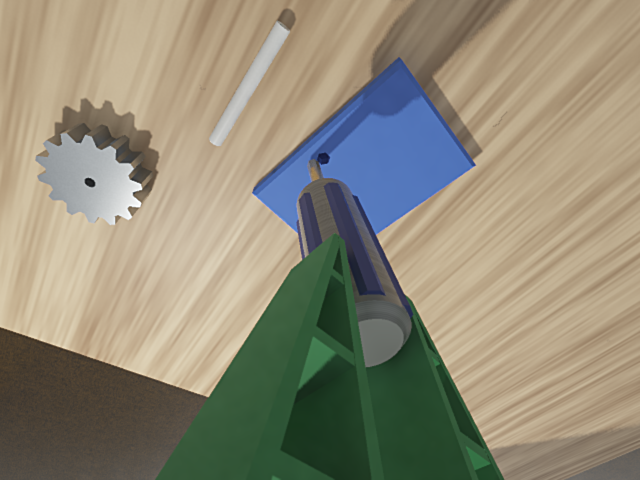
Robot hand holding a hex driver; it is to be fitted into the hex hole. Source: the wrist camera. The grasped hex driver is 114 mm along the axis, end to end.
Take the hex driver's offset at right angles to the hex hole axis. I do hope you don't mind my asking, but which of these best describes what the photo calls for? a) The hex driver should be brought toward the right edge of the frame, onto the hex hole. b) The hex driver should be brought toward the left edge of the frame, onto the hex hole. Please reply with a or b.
a
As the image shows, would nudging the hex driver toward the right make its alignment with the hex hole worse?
No
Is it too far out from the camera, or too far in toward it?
Too far out from the camera, 2.3 mm.
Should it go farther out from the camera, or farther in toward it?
Farther in toward the camera, 2.3 mm.
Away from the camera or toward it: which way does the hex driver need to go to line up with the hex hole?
toward
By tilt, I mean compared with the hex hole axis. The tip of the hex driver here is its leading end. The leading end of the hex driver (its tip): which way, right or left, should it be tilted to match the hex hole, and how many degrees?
Right, 7.6°
